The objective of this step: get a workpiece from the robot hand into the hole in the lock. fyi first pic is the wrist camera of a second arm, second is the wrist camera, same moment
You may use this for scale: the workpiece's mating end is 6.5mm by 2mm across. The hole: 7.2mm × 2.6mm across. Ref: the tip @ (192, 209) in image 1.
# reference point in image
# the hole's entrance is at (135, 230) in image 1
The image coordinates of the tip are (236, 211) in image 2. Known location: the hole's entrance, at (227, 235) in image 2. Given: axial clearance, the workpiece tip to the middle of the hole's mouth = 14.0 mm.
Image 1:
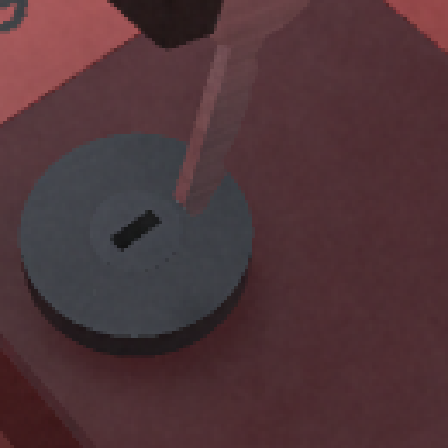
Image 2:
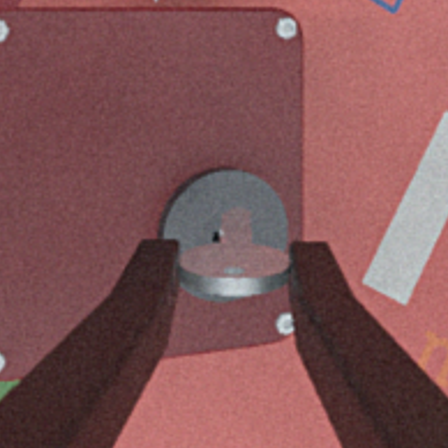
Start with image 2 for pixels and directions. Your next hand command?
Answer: Swing the workpiece's tail end 18.6 degrees to the right and 3.4 degrees toward the top of the picture, pivoting on its tip. Shift the workpiece 2.3 mm to the right and 8.8 mm toward the bottom of the picture. Then slide it straight in.
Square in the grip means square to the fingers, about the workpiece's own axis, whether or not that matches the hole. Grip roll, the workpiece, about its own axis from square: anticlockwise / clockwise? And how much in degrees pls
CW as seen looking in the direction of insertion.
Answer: 0.0 degrees
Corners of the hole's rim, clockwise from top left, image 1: (109, 238), (150, 209), (162, 221), (121, 251)
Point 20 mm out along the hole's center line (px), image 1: (133, 148)
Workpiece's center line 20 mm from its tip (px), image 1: (229, 88)
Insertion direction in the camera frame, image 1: [0.01, 0.61, 0.79]
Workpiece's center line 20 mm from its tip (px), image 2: (235, 238)
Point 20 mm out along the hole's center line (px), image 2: (254, 255)
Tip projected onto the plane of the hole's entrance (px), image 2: (218, 200)
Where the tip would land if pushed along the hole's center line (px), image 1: (191, 264)
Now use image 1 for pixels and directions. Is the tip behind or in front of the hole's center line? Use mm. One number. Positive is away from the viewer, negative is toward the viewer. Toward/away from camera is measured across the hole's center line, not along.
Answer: -5.2
